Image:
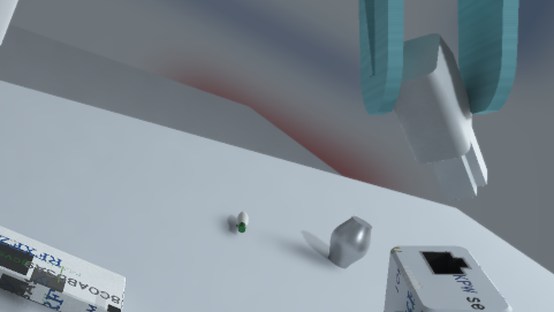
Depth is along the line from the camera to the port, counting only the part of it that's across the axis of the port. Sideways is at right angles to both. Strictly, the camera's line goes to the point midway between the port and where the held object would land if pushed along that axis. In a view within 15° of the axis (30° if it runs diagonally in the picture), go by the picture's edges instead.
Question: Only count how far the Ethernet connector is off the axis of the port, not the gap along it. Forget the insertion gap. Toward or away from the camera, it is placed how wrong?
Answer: Too far away from the camera
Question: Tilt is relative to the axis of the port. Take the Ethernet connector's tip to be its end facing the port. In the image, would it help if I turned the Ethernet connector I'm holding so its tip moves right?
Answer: No
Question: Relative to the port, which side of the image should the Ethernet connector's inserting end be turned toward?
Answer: Left
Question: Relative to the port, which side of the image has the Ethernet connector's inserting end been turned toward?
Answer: Right
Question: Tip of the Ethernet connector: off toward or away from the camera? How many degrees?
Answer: Away, 25°
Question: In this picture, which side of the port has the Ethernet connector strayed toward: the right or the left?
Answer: It has strayed toward the right.
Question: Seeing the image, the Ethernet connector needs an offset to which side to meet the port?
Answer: The left
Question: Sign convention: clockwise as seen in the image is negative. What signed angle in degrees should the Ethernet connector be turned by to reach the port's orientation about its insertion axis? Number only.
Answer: 21
